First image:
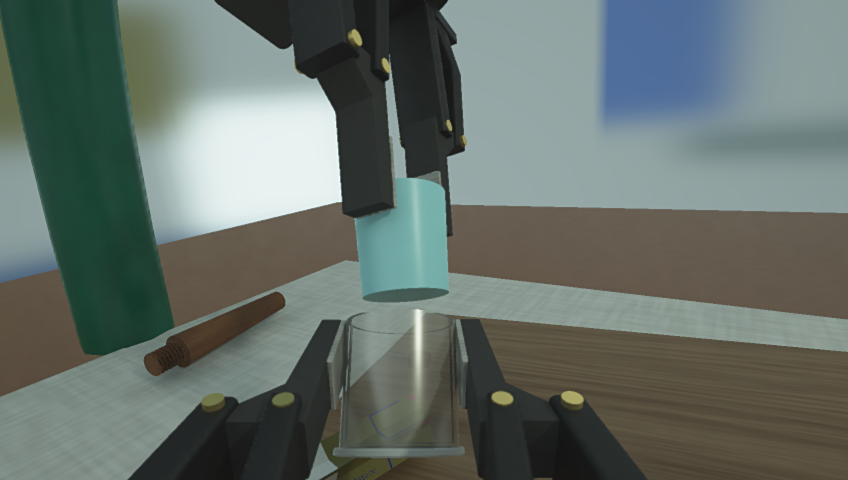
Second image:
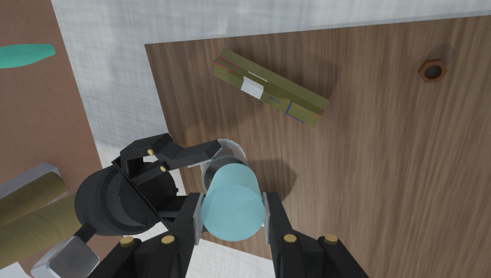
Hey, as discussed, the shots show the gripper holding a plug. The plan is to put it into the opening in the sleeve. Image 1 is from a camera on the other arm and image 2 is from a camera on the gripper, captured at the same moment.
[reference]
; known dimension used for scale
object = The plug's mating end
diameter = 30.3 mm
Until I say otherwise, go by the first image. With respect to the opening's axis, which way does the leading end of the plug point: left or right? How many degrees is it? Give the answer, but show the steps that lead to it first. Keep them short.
Leading end at [405, 295]
30 mm back along its center line: [399, 209]
If it were straight, that would be at [406, 214]
The difference has a component of 6.6 px left
At about 2.86 px/mm, that's 6.6 / 2.86 = 2.3 mm
Its rear end leans asin(2.3 / 30) = 4° that way, so its leading end points right
Answer: right, 4°
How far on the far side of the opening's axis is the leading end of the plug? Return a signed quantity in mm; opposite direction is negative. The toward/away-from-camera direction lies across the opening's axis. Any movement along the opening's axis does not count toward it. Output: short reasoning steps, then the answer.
The first image: leading end at [405, 295], opening at [400, 322]
The second image: leading end at [234, 184], opening at [227, 179]
Let g be the gap along the axis, d the offset away from the first image's camera, and s the offset to the right in the first image
s ≈ 1.5 mm
In the first image it looks 8.8 mm out along the axis: 0.97 g - 0.23 d = 8.8
In the second image it looks 3.7 mm across the axis (right is positive): 0.94 d + 0.35 s = 3.7
Solving: g = 9.9 mm, d = 3.4 mm
Answer: 3.4
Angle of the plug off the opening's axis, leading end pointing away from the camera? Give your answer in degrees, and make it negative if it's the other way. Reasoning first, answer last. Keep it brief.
Leading end at [405, 295]
30 mm back along its center line: [399, 209]
If it were straight, that would be at [406, 214]
The difference has a component of 5.3 px closer to the camera
At about 1.31 px/mm, that's 5.3 / 1.31 = 4.0 mm
Its rear end leans asin(4.0 / 30) = 8° that way, so its leading end points farther from the camera
Answer: 8
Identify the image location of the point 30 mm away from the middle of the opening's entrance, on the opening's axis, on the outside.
[401, 235]
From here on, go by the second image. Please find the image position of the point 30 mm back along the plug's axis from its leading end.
[233, 209]
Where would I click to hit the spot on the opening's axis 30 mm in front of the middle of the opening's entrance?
[233, 200]
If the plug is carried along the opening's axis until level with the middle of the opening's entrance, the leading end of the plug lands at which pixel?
[233, 178]
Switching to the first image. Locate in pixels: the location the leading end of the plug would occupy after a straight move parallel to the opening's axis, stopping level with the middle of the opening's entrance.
[405, 325]
